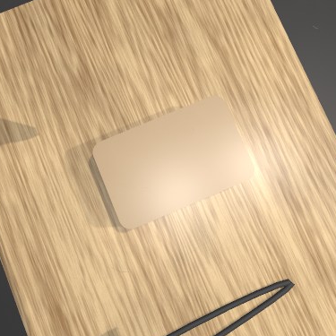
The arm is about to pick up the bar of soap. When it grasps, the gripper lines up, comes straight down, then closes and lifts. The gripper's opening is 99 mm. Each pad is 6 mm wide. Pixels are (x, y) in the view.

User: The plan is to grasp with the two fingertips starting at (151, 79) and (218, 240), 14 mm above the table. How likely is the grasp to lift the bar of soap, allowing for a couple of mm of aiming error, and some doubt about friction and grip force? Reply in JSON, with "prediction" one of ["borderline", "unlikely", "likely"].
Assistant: {"prediction": "likely"}
